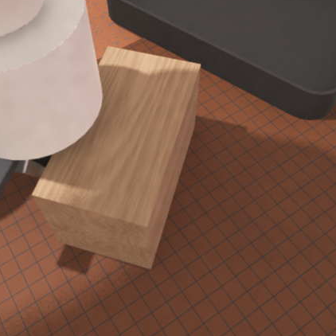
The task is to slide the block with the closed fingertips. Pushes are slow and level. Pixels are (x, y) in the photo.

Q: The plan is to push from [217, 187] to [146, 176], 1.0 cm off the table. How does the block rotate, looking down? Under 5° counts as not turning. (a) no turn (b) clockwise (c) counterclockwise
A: a
